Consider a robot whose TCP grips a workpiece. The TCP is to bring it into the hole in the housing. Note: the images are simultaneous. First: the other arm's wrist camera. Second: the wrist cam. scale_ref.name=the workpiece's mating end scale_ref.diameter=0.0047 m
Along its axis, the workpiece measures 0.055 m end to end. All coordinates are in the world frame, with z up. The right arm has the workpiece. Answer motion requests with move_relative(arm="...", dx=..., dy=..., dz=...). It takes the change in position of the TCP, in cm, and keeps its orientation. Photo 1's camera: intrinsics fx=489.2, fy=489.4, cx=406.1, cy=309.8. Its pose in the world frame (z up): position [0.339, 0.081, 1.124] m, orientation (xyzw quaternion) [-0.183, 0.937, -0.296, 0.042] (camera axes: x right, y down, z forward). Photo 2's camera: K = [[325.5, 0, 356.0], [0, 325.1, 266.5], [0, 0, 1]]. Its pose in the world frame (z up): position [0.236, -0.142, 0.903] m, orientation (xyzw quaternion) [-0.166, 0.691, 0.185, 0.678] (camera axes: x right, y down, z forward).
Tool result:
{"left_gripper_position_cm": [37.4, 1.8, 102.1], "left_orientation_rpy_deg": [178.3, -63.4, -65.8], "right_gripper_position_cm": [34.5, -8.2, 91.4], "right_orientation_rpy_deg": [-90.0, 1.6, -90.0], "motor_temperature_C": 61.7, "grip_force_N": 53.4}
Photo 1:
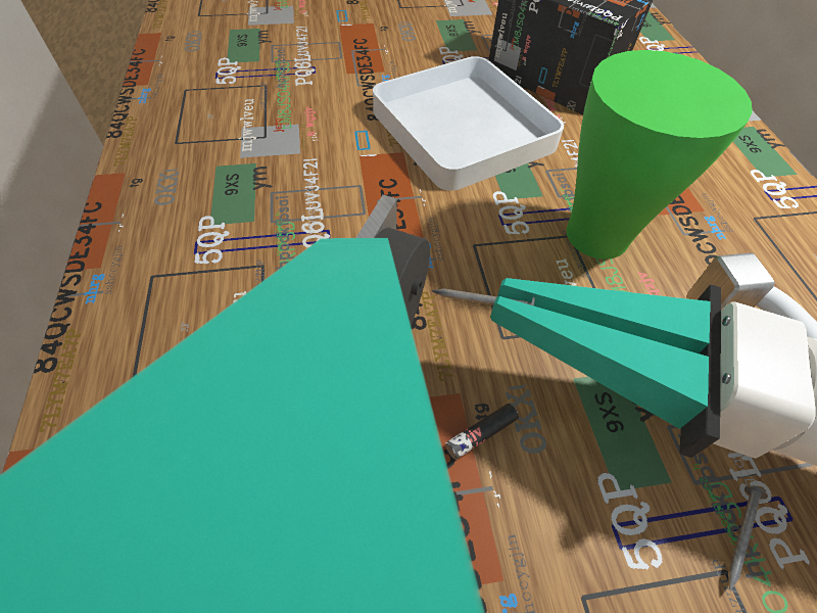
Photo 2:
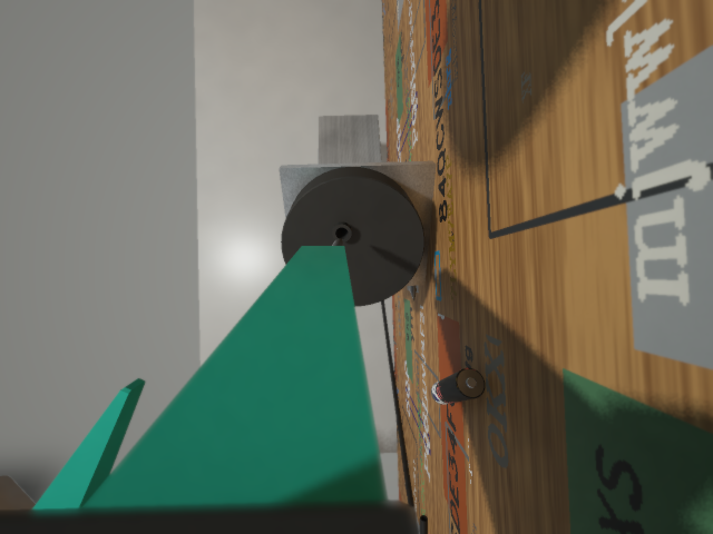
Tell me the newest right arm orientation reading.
[-90.0, 1.6, -90.0]
